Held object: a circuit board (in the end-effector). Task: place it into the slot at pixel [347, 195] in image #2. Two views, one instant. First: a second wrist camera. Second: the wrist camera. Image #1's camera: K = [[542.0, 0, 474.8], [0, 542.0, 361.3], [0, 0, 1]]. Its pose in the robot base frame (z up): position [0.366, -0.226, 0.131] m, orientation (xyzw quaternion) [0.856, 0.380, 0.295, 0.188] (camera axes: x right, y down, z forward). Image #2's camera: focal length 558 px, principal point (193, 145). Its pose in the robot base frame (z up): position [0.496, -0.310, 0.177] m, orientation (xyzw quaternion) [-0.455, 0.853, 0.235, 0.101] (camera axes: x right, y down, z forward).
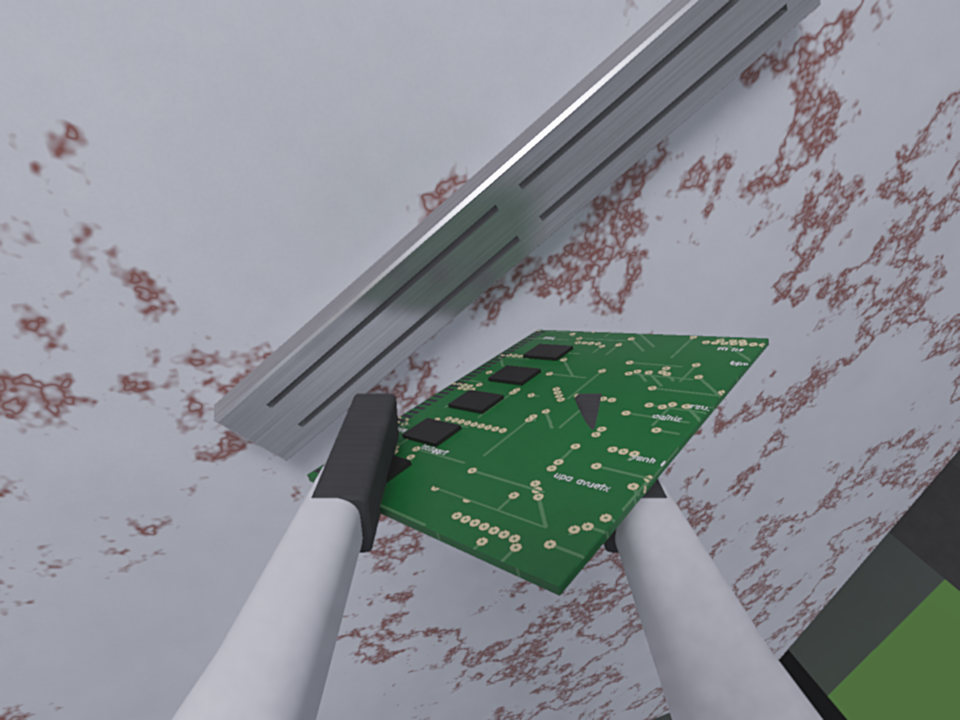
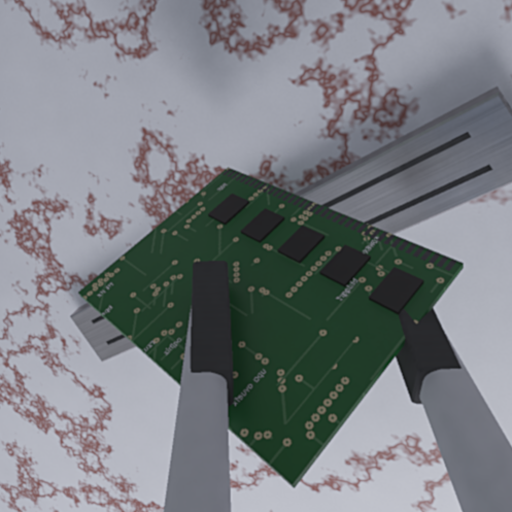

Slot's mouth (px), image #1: (406, 334)
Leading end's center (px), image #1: (443, 391)
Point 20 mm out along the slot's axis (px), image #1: (427, 375)
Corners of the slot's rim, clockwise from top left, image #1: (301, 421), (512, 239), (516, 243), (306, 424)
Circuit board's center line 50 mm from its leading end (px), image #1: (622, 421)
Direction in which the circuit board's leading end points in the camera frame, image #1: [-0.71, -0.07, 0.70]
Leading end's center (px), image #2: (325, 207)
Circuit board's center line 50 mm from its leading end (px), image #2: (201, 330)
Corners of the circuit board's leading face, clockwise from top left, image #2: (232, 168), (456, 259), (456, 264), (233, 171)
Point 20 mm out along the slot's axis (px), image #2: (337, 221)
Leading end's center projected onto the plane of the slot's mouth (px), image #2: (337, 180)
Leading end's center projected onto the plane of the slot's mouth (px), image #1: (419, 346)
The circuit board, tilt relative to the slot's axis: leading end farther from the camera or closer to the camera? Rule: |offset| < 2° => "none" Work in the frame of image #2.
Closer
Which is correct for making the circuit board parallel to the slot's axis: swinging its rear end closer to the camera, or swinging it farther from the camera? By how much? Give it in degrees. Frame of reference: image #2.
Closer, 29.6°
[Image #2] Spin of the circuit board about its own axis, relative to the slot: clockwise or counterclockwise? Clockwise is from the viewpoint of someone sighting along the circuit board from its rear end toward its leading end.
Clockwise
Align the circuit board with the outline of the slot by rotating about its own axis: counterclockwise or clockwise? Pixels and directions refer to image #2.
Counterclockwise
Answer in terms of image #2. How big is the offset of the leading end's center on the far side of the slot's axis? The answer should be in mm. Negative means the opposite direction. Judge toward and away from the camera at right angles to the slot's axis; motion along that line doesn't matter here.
-3.5
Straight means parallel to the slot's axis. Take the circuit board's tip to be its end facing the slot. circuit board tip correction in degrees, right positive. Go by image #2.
-18.1
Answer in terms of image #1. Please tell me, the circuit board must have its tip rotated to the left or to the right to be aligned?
To the right.
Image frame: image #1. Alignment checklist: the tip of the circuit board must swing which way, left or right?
right
